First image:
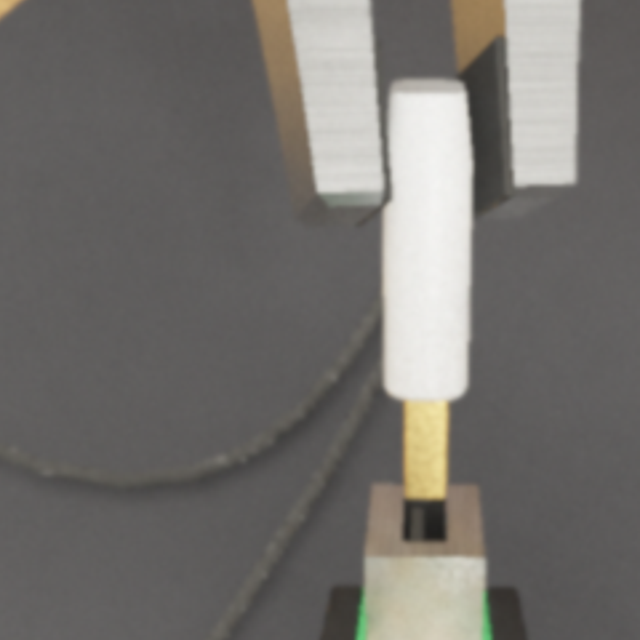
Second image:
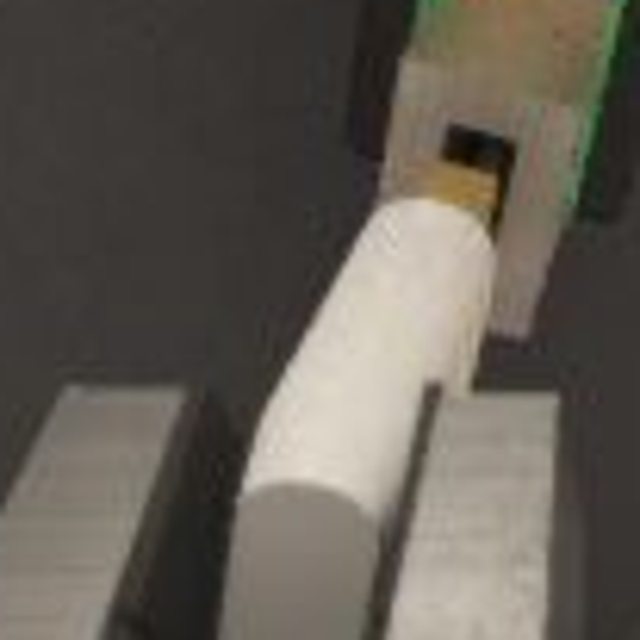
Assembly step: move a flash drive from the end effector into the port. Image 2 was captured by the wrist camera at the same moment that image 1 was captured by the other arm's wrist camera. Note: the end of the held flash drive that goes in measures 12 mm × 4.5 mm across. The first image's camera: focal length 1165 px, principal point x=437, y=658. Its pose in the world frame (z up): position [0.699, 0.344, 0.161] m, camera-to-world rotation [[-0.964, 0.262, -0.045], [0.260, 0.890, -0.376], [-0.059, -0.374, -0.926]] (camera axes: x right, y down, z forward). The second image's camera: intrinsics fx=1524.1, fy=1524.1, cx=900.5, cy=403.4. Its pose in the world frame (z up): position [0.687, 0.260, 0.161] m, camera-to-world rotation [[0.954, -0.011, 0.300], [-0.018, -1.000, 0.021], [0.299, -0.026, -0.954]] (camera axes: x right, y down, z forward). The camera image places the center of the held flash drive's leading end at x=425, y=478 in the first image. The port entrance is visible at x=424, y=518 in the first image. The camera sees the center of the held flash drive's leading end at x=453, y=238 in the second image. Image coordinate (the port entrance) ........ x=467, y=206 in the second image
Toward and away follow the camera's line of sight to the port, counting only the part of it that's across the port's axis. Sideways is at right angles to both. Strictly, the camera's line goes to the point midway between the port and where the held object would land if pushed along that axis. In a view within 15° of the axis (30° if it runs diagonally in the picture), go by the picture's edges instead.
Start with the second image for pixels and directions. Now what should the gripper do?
It's lined up and straight, so slide it straight in.

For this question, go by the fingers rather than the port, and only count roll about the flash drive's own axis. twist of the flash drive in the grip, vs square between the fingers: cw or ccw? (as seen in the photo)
cw

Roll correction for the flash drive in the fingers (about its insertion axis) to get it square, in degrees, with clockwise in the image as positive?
-16°

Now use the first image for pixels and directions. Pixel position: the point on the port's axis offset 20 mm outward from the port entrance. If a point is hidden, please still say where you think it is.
x=425, y=348

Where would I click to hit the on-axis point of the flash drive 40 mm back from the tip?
x=427, y=91

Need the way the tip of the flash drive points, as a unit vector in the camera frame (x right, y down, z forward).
[-0.01, 0.86, 0.51]

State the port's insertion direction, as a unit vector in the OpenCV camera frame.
[-0.01, 0.86, 0.51]

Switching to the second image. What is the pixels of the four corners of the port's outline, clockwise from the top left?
x=447, y=121, x=519, y=142, x=486, y=286, x=418, y=268

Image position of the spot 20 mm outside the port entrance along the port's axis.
x=408, y=342

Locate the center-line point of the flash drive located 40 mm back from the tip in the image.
x=298, y=595

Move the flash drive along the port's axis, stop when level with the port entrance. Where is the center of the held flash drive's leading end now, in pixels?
x=466, y=208

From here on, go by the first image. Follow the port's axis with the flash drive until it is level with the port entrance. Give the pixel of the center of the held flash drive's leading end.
x=425, y=518

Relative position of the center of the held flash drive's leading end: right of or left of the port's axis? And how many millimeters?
0.0 mm
